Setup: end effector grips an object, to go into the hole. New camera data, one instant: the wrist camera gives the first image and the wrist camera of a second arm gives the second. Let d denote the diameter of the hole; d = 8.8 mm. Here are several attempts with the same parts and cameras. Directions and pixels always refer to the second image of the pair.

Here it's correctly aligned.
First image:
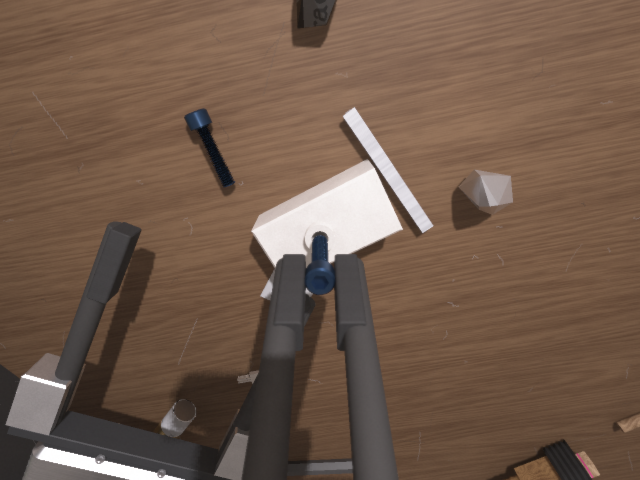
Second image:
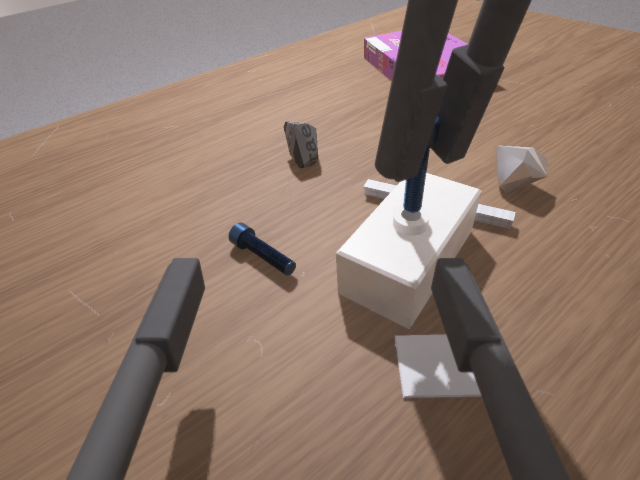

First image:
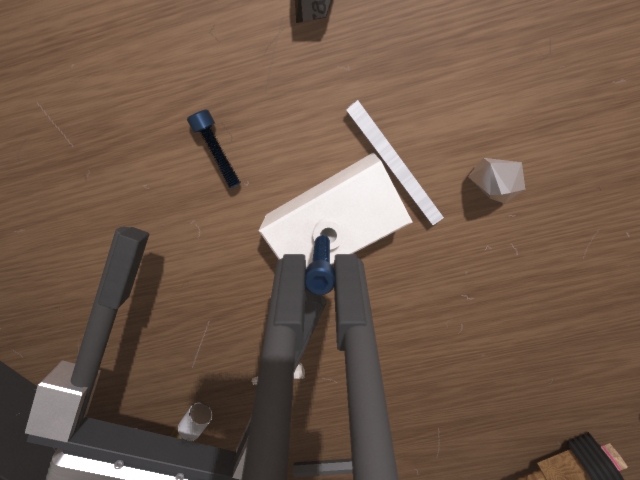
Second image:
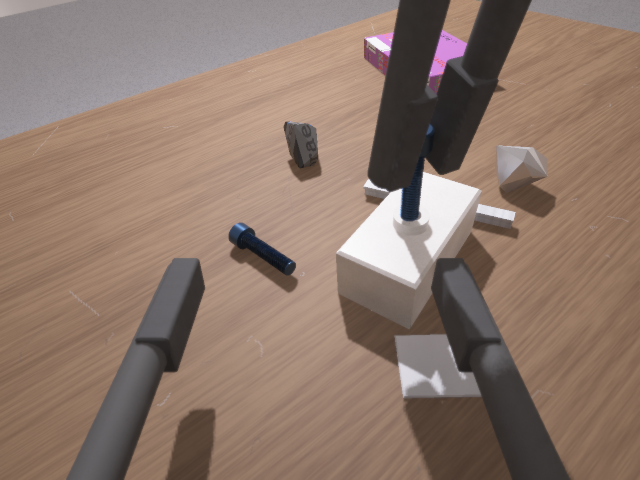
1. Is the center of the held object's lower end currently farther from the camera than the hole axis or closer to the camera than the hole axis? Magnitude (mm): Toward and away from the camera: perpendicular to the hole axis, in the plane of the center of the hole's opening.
Closer, 4 mm

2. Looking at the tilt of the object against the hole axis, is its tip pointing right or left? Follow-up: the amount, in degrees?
Right, 1 deg

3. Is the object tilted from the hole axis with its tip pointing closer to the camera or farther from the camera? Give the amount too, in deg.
Farther, 1 deg

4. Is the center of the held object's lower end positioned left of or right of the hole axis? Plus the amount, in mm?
Left, 1 mm
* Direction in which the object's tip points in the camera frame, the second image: [0.09, 0.71, 0.70]

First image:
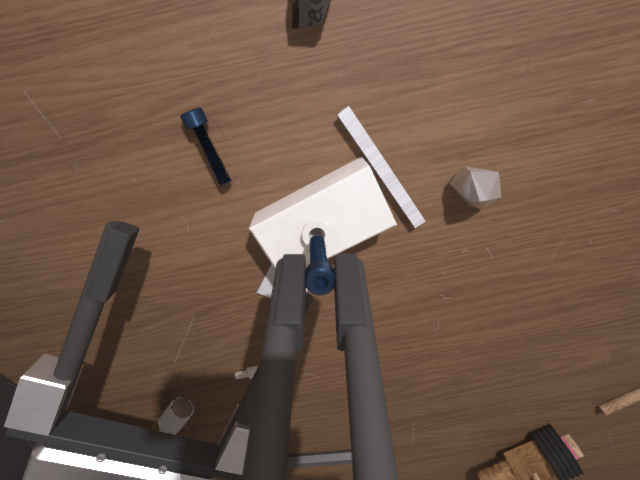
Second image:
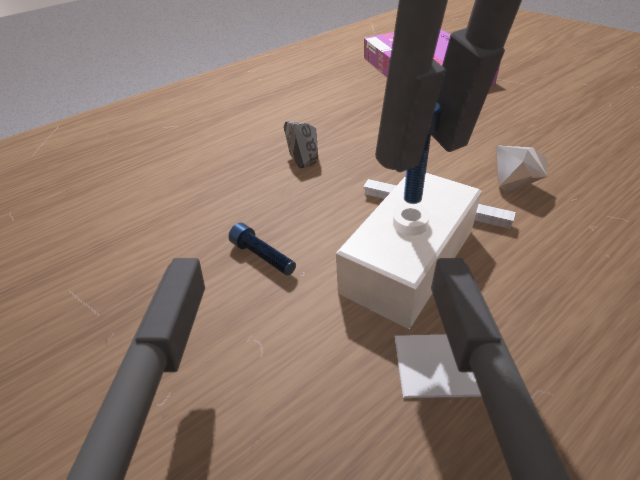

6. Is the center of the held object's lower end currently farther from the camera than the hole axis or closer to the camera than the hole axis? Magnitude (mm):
0 mm

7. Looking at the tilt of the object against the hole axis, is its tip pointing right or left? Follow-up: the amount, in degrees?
0 deg

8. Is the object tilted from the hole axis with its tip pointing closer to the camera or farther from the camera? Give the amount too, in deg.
0 deg

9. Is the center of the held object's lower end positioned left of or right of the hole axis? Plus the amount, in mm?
0 mm
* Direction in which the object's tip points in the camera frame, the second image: [0.07, 0.72, 0.69]
